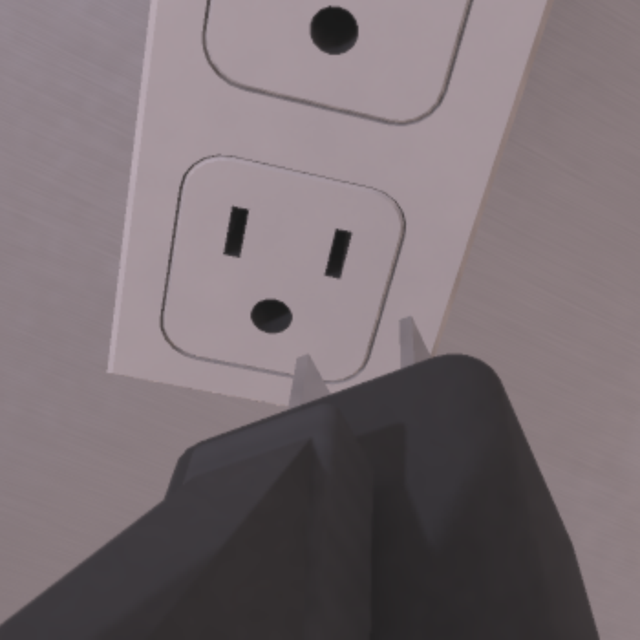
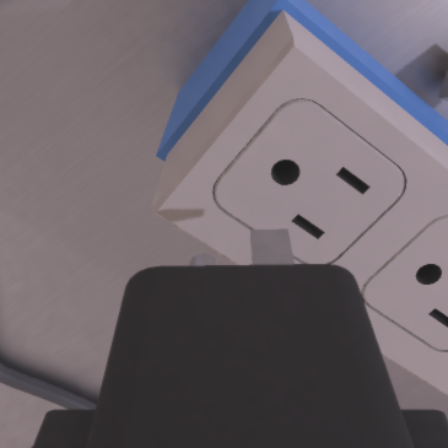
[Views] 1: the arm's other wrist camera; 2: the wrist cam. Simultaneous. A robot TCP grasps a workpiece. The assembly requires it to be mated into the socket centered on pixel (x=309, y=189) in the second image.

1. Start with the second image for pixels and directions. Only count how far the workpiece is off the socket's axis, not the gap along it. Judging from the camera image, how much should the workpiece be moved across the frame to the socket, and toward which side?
14 mm toward the right

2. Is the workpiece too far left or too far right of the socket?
left

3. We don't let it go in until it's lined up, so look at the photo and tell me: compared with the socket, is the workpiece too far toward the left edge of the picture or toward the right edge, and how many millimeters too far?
Toward the left edge, 14 mm

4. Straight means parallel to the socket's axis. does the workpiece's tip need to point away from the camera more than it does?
yes

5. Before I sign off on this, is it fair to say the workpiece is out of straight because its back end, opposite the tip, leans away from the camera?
Yes

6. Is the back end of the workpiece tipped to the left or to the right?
right

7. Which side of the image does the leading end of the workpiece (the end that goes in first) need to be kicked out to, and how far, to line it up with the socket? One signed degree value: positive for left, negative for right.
-2°

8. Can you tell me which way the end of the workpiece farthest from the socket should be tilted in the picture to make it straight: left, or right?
Left

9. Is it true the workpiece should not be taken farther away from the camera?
Yes

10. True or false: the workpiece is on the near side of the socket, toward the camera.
False

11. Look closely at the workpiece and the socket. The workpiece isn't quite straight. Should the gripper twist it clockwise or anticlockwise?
clockwise

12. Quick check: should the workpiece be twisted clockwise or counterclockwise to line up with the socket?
clockwise

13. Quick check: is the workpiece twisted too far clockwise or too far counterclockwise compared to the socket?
counterclockwise
